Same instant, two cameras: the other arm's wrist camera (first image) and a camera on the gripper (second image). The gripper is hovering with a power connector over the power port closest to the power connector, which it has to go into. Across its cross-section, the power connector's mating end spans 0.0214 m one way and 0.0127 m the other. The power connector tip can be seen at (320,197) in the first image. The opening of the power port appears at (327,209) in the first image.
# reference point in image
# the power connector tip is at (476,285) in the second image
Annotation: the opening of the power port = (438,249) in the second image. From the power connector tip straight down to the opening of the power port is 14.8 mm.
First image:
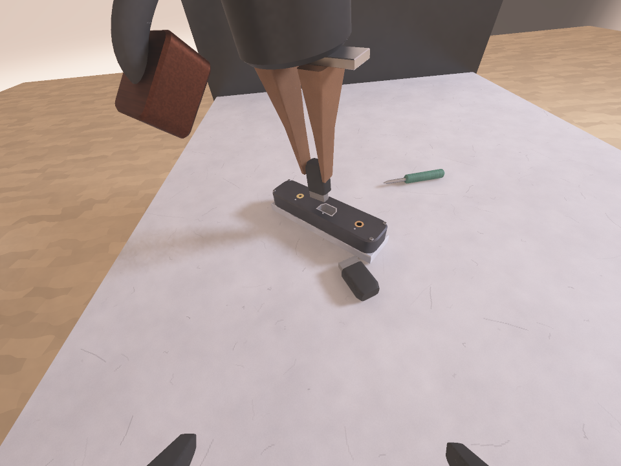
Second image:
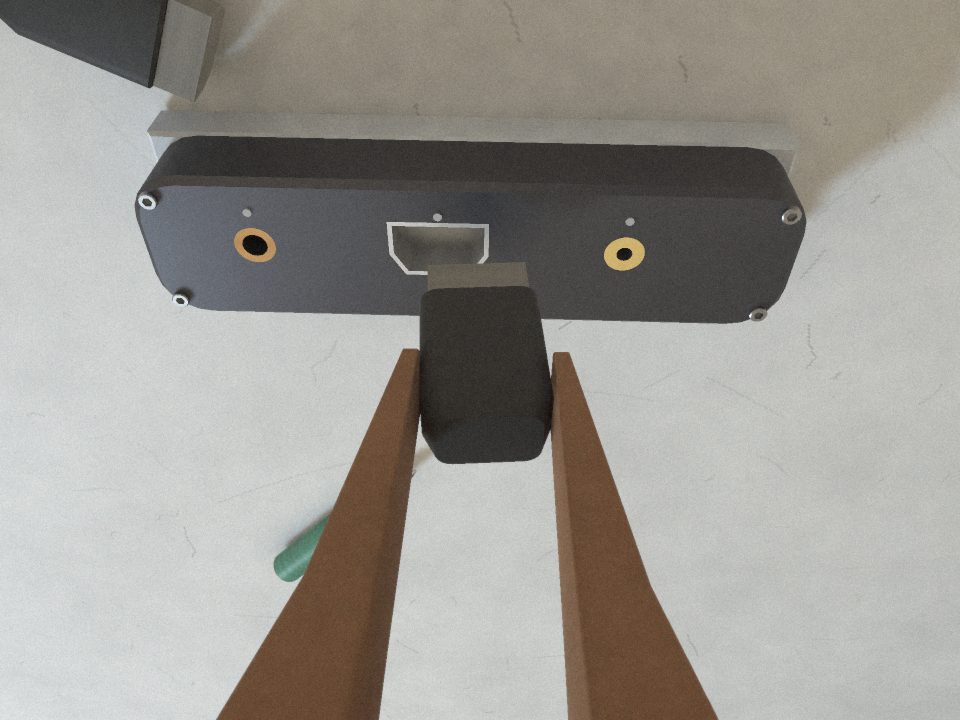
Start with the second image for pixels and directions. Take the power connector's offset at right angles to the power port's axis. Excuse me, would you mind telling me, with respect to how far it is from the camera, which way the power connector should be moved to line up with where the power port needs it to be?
Farther from the camera

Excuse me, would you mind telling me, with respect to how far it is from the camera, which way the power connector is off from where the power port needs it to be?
Too near the camera

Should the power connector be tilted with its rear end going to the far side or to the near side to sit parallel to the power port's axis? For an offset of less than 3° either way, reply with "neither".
neither

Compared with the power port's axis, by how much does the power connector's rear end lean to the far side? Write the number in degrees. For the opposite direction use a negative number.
1

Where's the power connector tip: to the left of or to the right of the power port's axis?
Right

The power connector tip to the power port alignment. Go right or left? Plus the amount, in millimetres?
Left, 9 mm

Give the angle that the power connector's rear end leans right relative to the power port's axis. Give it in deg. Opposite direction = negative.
5
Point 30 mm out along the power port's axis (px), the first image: (327,188)
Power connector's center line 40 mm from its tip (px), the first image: (317,166)
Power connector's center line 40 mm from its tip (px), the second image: (487,421)
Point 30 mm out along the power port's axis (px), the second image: (428,333)
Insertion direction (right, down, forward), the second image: [0.03, -0.70, 0.72]
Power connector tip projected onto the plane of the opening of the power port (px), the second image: (478,246)
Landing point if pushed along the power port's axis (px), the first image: (320,206)

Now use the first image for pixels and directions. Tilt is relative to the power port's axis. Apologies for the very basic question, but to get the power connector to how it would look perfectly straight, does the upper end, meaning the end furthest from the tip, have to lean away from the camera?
No

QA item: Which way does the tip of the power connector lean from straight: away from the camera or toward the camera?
The tip leans 4° toward the camera.
